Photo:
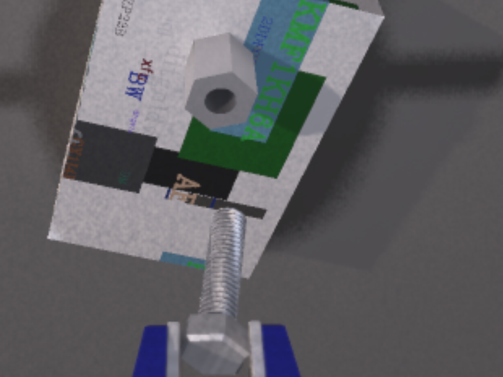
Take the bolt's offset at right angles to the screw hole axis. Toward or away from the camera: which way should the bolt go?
Away from the camera

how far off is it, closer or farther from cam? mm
closer, 5.5 mm

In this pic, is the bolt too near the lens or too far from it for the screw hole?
Too near

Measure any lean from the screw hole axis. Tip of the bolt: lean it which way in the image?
Left
